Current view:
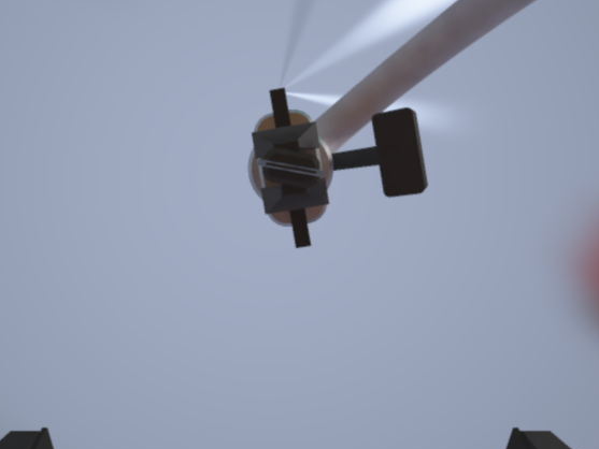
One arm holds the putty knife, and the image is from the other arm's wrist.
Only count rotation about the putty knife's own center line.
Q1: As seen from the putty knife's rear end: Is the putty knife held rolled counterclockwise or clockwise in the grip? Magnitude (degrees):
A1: 20 degrees counterclockwise

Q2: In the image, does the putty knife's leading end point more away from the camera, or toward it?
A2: toward

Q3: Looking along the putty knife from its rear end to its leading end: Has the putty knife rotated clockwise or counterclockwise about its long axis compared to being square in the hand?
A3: counterclockwise

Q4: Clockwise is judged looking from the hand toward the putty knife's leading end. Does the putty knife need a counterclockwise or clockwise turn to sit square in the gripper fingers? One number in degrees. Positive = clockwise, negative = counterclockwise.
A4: 20

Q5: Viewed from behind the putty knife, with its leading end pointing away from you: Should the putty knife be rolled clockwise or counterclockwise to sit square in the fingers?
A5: clockwise
